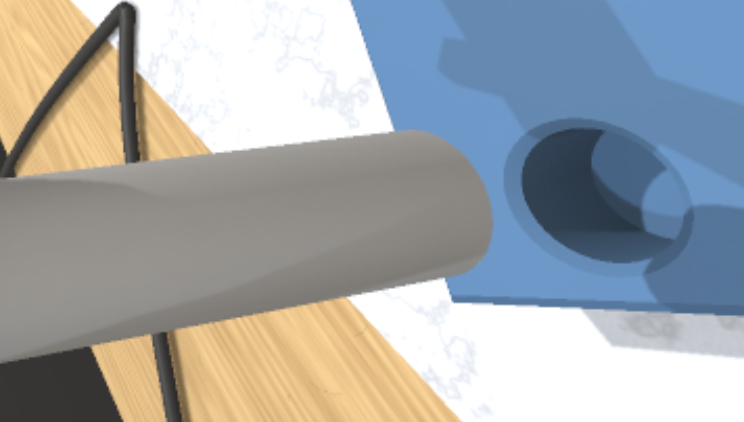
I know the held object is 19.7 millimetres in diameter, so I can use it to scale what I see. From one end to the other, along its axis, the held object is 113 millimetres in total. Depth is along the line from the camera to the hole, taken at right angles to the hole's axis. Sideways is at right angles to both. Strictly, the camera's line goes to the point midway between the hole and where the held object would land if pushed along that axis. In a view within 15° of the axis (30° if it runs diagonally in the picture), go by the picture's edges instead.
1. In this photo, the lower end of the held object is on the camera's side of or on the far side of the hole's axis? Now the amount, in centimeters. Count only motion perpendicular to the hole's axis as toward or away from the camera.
camera's side, 0.36 cm

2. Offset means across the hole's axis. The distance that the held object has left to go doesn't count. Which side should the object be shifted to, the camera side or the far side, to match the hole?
The far side, 3.6 mm.

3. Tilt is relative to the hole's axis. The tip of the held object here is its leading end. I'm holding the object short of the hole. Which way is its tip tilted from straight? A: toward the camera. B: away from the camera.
A

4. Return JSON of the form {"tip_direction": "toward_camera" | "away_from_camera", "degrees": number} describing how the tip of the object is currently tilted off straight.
{"tip_direction": "toward_camera", "degrees": 5}

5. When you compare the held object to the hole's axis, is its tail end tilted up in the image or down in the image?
up

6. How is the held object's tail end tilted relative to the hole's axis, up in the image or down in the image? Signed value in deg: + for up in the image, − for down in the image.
3

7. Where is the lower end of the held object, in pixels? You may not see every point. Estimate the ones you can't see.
(421, 201)

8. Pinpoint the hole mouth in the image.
(587, 196)

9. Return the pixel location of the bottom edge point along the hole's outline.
(626, 264)

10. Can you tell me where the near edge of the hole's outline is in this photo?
(666, 179)

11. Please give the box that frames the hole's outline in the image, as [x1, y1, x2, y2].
[514, 129, 676, 264]

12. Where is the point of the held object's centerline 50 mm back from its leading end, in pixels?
(80, 254)

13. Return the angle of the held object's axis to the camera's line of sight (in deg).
44°

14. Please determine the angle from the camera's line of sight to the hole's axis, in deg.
31°

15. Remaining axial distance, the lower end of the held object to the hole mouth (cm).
3.81 cm

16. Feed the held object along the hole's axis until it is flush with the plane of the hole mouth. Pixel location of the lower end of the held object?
(596, 162)

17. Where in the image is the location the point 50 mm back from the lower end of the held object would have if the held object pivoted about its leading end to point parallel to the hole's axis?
(99, 274)

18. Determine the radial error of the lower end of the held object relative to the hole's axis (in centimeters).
0.58 cm
